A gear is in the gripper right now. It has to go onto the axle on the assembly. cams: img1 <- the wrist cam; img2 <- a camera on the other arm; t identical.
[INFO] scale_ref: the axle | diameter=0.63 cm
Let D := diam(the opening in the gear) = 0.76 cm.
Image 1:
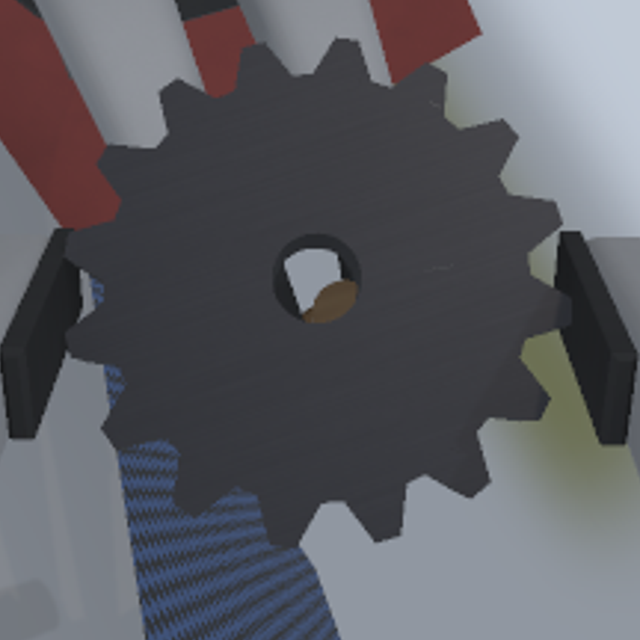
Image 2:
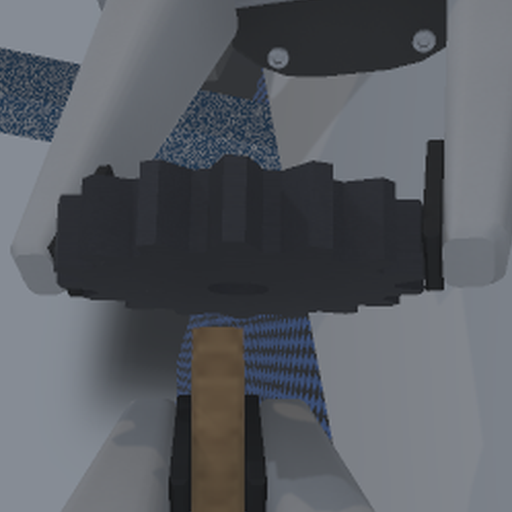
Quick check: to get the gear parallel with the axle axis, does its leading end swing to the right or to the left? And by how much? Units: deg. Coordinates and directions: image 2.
Right, 2 deg
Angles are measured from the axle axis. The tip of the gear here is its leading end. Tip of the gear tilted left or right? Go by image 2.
Left
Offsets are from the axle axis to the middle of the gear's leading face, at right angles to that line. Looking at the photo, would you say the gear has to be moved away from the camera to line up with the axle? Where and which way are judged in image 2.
Yes
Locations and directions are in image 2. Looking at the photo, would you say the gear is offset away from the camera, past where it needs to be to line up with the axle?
No
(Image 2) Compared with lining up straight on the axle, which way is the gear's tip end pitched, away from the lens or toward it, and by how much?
Toward the lens, 5°
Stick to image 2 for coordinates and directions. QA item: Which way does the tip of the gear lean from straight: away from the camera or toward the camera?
The tip leans 5° toward the camera.
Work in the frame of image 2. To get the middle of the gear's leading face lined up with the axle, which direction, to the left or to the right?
Left
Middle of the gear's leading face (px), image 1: (315, 289)
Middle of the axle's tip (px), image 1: (345, 312)
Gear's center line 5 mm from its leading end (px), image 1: (316, 282)
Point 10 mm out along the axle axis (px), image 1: (350, 290)
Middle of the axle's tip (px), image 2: (217, 328)
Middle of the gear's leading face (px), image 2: (238, 289)
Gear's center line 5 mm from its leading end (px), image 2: (239, 248)
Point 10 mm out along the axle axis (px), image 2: (217, 246)
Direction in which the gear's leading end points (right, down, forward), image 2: [-0.03, 0.98, -0.19]
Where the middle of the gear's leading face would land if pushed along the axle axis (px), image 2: (238, 327)
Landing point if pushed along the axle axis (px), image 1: (314, 299)
